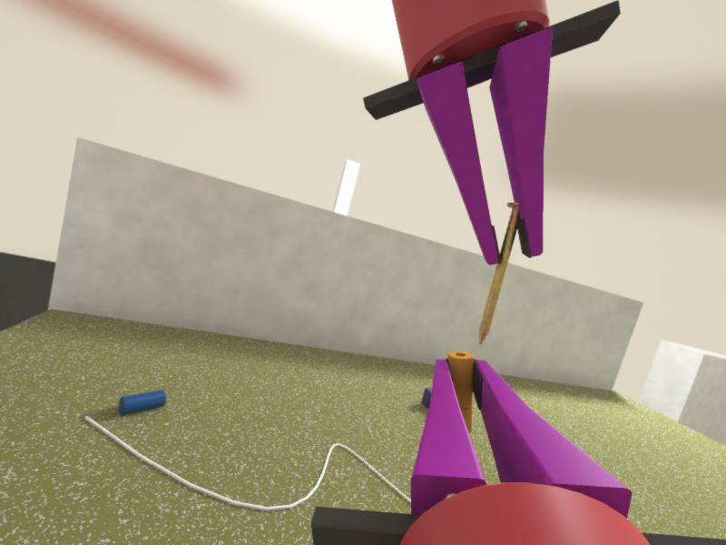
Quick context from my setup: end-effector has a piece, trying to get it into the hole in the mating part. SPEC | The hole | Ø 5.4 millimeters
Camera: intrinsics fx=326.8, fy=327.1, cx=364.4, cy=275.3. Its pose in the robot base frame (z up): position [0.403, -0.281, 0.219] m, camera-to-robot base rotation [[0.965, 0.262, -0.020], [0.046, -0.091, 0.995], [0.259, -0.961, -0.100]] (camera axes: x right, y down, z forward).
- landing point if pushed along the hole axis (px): (480, 355)
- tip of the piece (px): (480, 344)
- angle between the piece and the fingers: 27°
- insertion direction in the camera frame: [0.02, 0.99, 0.10]
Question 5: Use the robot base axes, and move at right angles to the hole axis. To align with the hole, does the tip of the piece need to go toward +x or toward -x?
-x
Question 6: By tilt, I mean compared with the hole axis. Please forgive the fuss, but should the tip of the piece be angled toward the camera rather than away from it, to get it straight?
No
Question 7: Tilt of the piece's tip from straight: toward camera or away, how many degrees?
Toward, 6°
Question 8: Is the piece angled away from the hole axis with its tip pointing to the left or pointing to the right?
left
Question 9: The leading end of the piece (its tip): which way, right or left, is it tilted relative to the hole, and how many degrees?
Left, 13°
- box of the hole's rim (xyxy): [455, 352, 465, 356]
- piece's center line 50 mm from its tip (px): (505, 254)
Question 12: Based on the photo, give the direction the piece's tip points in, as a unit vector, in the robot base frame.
[0.03, -0.02, -1.00]
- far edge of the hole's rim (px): (460, 353)
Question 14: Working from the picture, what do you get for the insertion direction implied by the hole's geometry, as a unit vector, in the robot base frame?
[0.28, 0.01, -0.96]
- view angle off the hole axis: 71°
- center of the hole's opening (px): (460, 354)
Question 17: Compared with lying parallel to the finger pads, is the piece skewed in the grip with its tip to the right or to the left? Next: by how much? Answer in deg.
left, 25°
